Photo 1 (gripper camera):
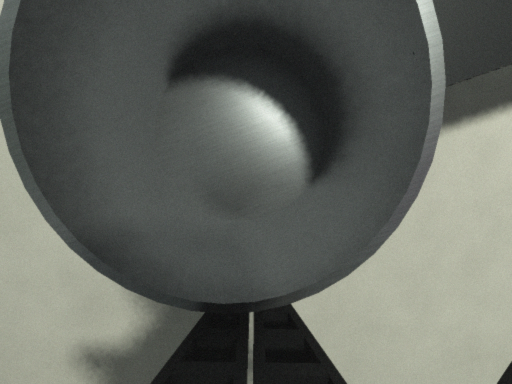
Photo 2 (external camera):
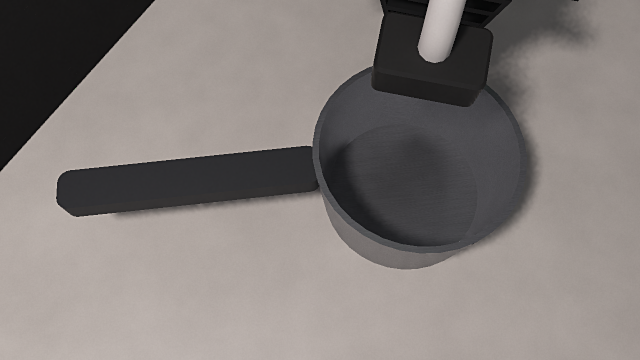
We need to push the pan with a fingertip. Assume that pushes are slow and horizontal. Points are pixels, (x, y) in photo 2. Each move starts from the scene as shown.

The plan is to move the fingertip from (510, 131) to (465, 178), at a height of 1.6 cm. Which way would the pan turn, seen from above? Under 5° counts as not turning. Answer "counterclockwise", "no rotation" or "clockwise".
clockwise

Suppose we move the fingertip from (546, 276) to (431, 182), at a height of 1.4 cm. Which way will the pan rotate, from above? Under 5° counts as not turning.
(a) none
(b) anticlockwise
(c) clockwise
b

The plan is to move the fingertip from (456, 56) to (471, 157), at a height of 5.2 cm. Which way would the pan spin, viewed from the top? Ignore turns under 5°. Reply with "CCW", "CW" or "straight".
CW

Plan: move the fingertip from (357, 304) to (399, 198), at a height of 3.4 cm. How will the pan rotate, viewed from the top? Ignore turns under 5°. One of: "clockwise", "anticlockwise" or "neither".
anticlockwise

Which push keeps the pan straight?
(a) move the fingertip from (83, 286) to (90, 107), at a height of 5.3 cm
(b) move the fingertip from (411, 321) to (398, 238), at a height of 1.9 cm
(b)
